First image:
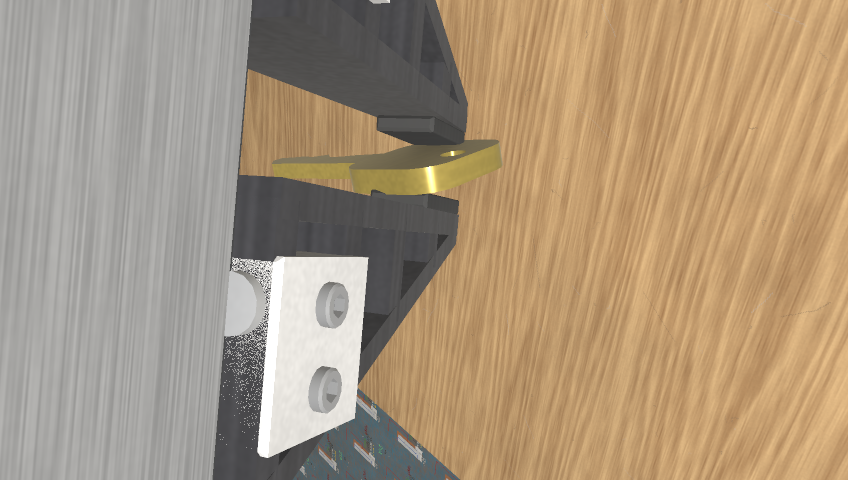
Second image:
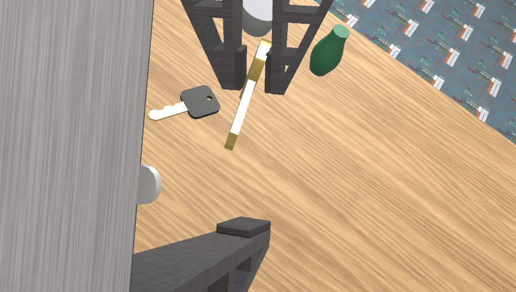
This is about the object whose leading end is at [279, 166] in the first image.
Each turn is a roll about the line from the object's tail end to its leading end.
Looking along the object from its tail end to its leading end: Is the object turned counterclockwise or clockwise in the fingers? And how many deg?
21 deg counterclockwise
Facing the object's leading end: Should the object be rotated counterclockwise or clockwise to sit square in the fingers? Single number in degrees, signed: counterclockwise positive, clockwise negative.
+21
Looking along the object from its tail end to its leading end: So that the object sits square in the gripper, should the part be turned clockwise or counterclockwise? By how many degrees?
21 deg clockwise
